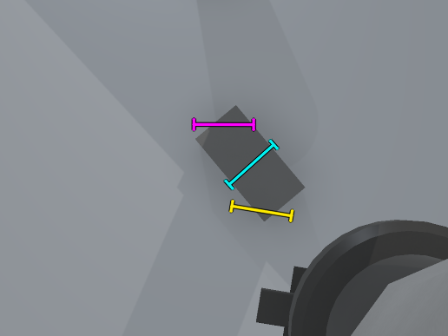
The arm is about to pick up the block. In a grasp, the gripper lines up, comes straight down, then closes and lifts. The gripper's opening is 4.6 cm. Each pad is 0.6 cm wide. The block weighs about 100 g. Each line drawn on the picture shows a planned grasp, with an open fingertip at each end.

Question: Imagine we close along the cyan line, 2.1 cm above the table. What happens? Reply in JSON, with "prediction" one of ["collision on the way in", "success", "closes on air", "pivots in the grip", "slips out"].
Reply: {"prediction": "success"}
